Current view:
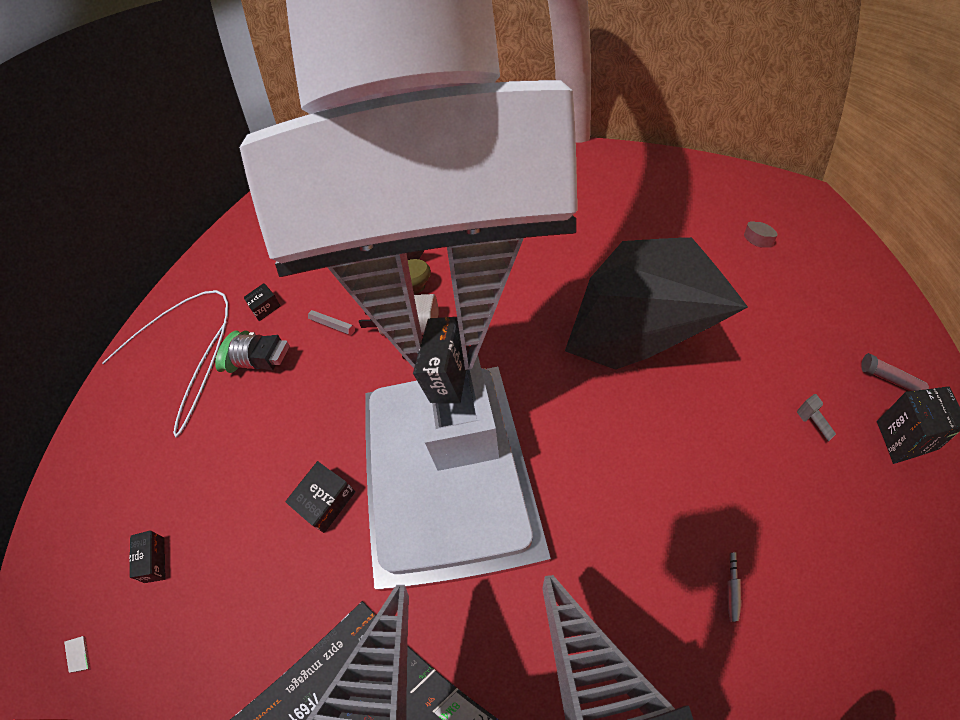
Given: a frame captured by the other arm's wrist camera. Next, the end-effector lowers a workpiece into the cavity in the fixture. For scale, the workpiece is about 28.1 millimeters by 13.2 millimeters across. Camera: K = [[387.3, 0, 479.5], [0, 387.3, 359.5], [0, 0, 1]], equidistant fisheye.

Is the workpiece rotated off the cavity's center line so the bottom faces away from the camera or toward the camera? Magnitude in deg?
0°

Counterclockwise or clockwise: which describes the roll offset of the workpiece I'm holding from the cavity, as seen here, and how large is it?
Clockwise, 18°.

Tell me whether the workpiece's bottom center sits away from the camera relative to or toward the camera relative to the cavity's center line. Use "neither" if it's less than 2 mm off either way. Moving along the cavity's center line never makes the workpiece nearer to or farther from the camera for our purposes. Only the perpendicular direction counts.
away

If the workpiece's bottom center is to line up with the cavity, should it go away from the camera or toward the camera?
toward

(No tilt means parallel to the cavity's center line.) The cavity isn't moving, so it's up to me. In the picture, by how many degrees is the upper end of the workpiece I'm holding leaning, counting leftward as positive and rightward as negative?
7°

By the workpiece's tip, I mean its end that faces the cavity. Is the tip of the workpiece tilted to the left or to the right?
The tip is tilted to the right.

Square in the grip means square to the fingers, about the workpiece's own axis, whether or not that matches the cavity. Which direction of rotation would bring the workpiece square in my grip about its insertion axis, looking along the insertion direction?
Counterclockwise

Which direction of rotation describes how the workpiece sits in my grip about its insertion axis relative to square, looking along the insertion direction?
Clockwise

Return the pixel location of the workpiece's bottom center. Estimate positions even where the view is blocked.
(451, 376)

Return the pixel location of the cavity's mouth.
(452, 392)

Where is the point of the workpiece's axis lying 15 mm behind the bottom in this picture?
(441, 354)

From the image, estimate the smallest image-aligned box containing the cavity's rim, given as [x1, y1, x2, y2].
[430, 361, 476, 426]

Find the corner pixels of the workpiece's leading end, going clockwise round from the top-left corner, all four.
(443, 352), (468, 351), (459, 402), (432, 402)

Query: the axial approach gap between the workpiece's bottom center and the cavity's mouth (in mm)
3 mm

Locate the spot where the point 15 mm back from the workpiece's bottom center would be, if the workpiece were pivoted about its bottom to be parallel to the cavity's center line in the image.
(445, 353)

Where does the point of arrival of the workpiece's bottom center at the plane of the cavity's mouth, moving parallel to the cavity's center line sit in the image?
(452, 379)
